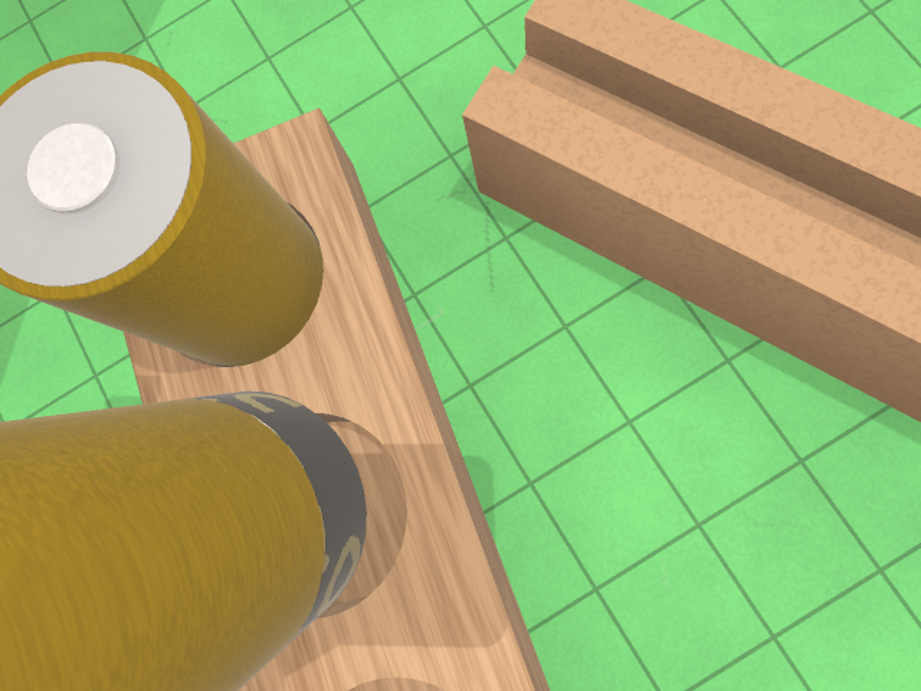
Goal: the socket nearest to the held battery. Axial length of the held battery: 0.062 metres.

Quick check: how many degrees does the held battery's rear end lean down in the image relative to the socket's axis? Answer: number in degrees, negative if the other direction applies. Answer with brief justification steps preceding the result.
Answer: Tip at [254, 510]
30 mm back along its center line: [92, 585]
If it were straight, that would be at [124, 522]
The difference has a component of 59.9 px down in the image
At about 10.96 px/mm, that's 59.9 / 10.96 = 5.5 mm
Its rear end leans asin(5.5 / 30) = 11° that way, so its tip points up in the image
So: 11
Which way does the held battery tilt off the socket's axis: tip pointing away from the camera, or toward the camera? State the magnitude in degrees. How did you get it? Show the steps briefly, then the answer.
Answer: Tip at [254, 510]
30 mm back along its center line: [92, 585]
If it were straight, that would be at [124, 522]
The difference has a component of 36.7 px away from the camera
At about 10.0 px/mm, that's 36.7 / 10.0 = 3.7 mm
Its rear end leans asin(3.7 / 30) = 7° that way, so its tip points toward the camera
So: toward, 7°
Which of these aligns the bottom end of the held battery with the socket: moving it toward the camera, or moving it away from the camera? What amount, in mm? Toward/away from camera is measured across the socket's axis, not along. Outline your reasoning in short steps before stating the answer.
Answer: Tip at [254, 510], socket at [308, 513]
Gap along the axis ≈ 23.5 mm
Pushed straight in, it lands at [310, 505]
Its miss has a component of 2.8 px toward the camera
Scale that way ≈ 5.69 px/mm
Offset = 2.8 / 5.69 = 0.5 mm
So: away, 0.5 mm
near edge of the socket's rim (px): [406, 502]
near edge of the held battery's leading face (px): [366, 501]
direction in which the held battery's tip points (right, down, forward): [0.21, 0.00, 0.98]
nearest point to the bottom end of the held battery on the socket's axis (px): [251, 520]
